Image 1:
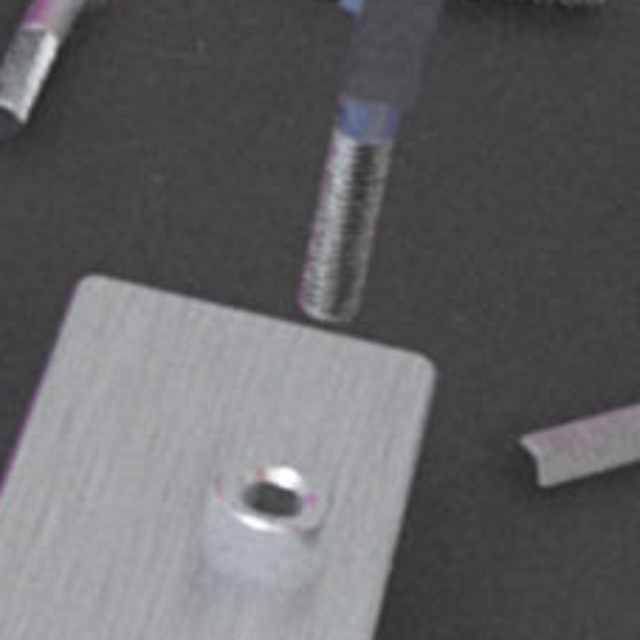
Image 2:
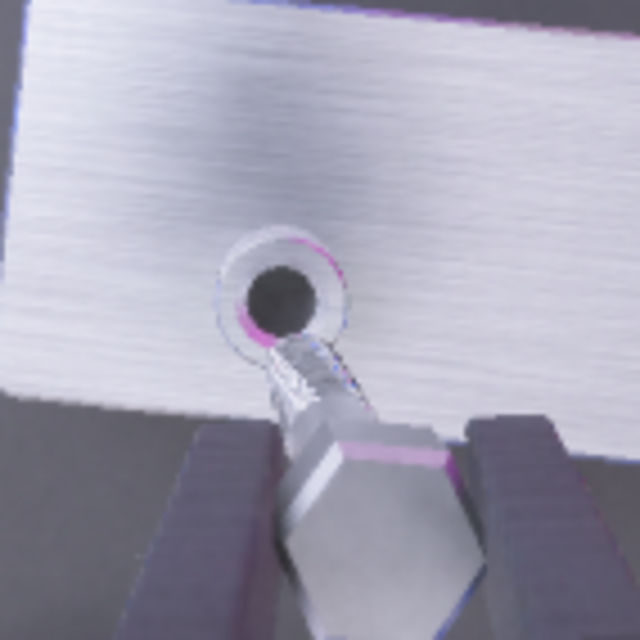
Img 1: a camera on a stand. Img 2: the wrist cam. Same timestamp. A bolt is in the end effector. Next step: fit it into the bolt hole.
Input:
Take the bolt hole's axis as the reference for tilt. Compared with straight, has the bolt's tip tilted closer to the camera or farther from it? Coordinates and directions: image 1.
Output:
Closer to the camera.
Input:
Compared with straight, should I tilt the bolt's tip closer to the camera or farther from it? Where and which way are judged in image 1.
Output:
Farther from the camera.
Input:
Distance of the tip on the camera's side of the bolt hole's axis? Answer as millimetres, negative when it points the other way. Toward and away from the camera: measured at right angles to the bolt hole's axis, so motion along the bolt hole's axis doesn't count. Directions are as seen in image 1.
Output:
-2
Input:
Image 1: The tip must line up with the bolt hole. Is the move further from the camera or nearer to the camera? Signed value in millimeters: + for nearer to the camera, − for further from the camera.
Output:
2
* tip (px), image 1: (327, 307)
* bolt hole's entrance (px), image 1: (274, 492)
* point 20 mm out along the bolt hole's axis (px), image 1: (301, 372)
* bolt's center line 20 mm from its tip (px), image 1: (354, 176)
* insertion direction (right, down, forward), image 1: [-0.17, 0.84, 0.51]
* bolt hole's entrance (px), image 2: (281, 303)
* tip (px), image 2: (303, 371)
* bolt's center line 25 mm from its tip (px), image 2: (333, 436)
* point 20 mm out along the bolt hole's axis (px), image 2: (284, 336)
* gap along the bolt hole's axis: 30 mm
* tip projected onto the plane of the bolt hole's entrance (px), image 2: (296, 316)
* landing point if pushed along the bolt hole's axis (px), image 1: (286, 486)
